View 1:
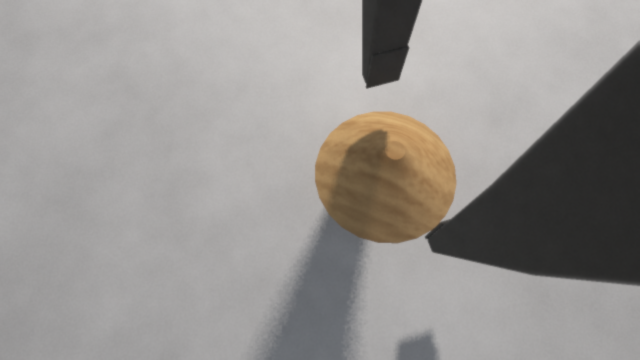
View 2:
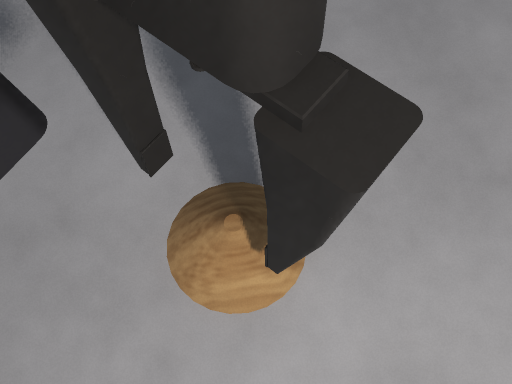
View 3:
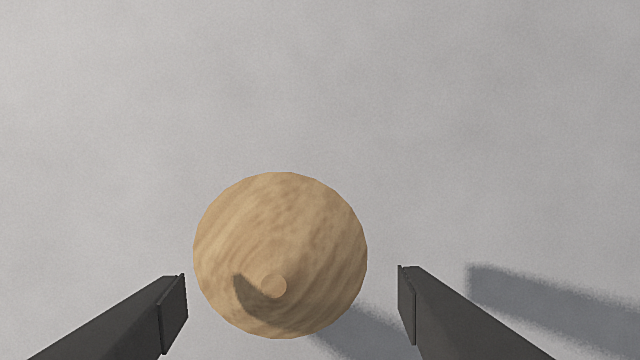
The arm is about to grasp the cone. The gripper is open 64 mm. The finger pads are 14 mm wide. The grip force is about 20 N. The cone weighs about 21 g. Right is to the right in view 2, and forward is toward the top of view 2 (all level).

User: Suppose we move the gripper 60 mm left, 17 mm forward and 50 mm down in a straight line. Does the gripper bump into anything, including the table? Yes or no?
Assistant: Yes
